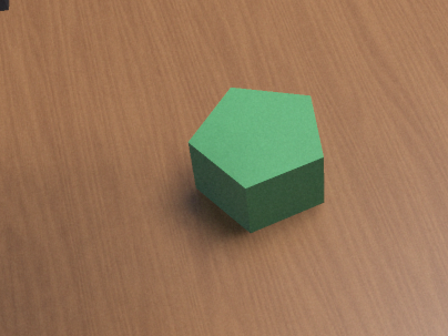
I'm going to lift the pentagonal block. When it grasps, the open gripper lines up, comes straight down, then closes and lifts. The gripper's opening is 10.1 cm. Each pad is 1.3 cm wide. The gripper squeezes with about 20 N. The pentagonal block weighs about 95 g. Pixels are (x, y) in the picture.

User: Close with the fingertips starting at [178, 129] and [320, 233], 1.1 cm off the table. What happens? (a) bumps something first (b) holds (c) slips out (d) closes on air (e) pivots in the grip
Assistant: b
